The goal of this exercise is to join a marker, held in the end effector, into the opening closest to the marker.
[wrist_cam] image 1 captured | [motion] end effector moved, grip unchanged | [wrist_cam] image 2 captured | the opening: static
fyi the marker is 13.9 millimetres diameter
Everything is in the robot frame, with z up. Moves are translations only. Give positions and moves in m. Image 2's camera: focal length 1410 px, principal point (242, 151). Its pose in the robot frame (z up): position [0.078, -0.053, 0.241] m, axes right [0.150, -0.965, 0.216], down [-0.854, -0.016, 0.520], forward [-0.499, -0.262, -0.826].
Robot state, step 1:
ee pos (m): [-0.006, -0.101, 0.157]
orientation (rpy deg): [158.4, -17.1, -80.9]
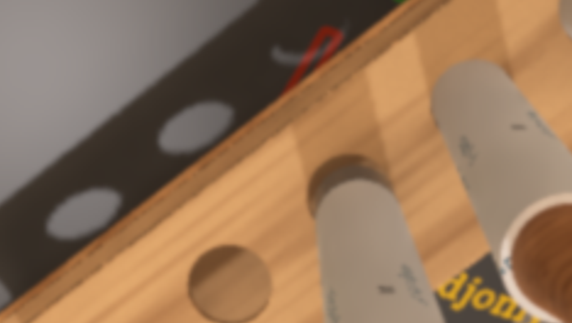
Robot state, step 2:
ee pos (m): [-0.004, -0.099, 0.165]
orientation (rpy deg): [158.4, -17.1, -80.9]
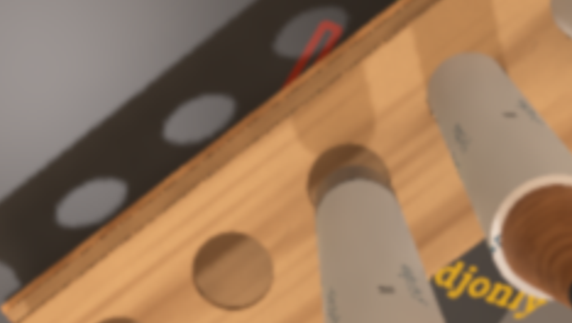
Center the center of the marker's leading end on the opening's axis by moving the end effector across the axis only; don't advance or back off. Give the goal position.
[-0.003, -0.098, 0.164]

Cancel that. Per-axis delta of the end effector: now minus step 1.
[0.002, 0.002, 0.008]

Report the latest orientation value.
[158.4, -17.1, -80.9]
